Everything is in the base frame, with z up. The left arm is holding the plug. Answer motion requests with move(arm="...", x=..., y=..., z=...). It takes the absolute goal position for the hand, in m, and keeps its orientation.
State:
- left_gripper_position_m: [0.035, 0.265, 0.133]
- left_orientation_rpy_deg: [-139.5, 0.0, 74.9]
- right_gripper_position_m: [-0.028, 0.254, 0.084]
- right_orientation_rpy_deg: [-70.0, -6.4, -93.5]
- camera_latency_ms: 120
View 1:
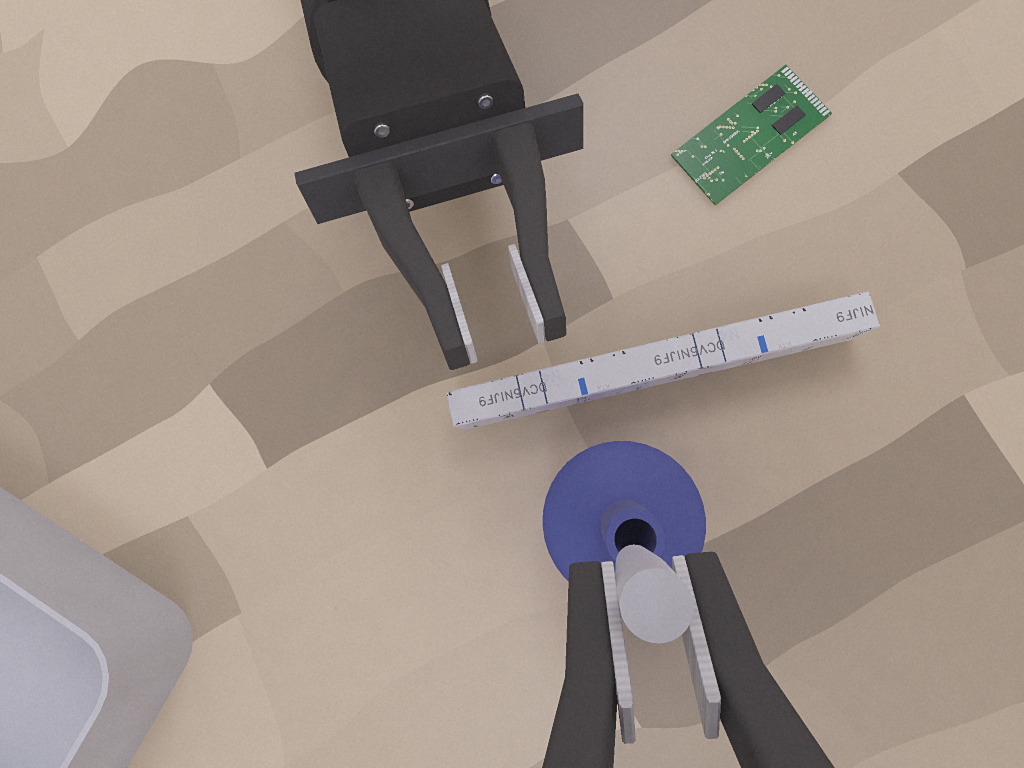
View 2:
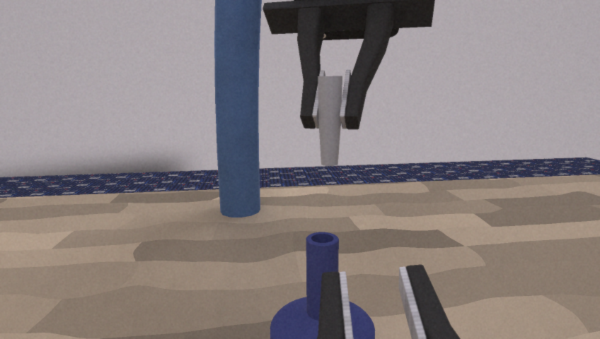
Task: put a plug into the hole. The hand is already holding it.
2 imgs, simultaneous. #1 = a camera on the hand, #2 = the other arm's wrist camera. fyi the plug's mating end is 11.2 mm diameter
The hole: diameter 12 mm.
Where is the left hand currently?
[0.035, 0.265, 0.133]

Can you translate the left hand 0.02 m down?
move(arm="left", x=0.035, y=0.265, z=0.113)
